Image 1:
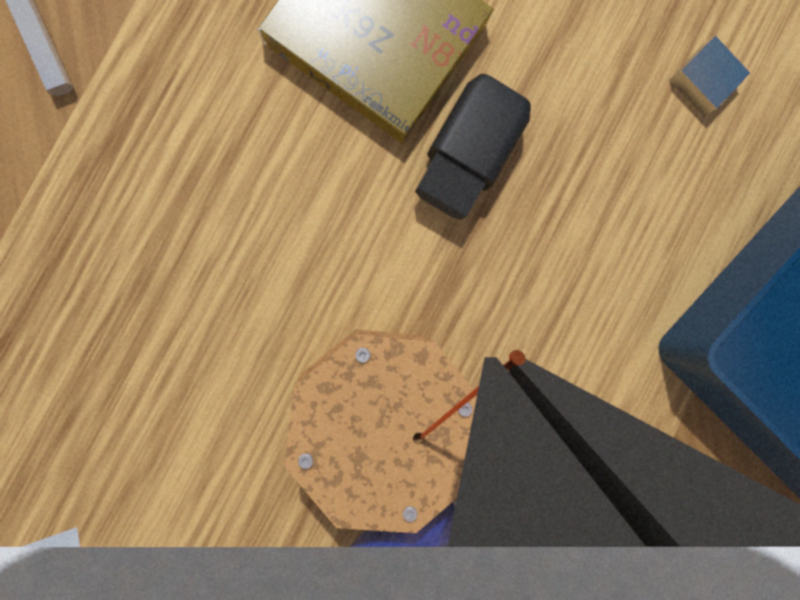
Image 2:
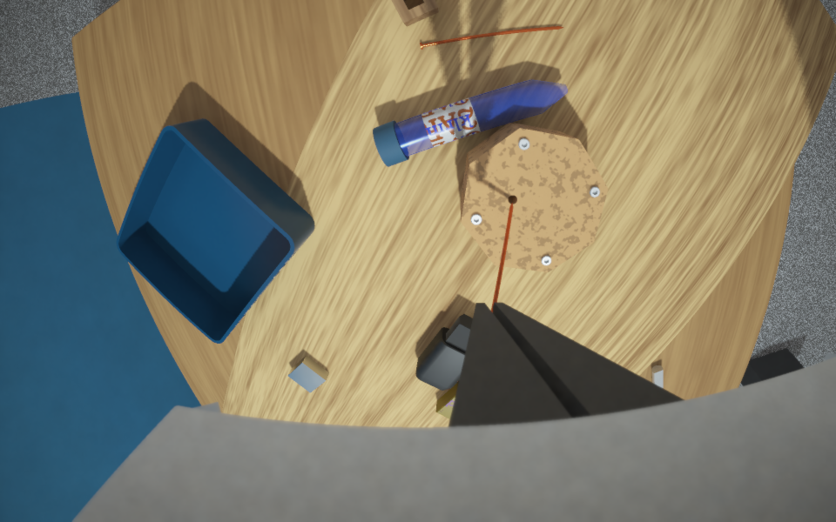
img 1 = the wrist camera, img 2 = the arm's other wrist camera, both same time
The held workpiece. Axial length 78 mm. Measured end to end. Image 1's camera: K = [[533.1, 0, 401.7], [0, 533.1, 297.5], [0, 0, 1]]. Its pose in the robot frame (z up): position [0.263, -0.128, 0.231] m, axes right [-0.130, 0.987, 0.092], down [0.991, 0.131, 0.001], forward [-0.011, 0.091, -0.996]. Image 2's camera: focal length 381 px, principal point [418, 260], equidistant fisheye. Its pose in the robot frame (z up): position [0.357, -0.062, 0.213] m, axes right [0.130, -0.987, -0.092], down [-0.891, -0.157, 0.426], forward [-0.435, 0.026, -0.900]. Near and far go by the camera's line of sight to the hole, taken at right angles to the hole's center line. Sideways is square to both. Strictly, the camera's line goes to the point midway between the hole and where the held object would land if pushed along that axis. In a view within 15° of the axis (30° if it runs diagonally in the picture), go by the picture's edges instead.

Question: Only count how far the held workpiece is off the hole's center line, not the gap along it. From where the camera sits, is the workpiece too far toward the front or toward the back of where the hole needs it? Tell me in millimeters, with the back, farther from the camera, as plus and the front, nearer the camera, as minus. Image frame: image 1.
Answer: -0.8 mm
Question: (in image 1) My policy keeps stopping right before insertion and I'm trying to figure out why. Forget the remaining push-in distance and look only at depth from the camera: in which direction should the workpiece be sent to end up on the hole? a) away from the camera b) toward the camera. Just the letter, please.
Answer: a
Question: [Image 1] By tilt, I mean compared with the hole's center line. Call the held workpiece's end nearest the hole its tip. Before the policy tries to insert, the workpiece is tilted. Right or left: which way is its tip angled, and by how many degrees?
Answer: Left, 22 degrees
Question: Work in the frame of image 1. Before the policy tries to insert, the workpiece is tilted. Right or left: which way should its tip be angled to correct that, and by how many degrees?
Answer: Right, 22 degrees
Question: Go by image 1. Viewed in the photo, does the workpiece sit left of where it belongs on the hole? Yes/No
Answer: No
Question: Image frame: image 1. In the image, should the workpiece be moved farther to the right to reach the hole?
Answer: No
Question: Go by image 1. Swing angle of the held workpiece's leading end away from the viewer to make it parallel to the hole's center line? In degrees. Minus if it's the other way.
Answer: -22
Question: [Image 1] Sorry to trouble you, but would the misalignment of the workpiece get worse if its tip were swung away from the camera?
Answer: Yes
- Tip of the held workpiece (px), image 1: [420, 437]
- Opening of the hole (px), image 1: [418, 438]
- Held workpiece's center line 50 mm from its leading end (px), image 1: [473, 394]
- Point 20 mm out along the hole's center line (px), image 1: [426, 454]
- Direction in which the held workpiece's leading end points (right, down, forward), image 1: [-0.27, 0.47, 0.84]
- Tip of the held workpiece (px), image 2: [512, 203]
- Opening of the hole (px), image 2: [512, 199]
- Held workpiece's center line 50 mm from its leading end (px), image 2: [497, 289]
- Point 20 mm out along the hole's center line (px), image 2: [519, 212]
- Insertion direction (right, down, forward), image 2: [0.09, -0.43, 0.90]
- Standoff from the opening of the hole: 2.3 mm
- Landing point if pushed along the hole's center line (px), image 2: [511, 201]
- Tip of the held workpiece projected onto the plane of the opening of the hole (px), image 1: [420, 435]
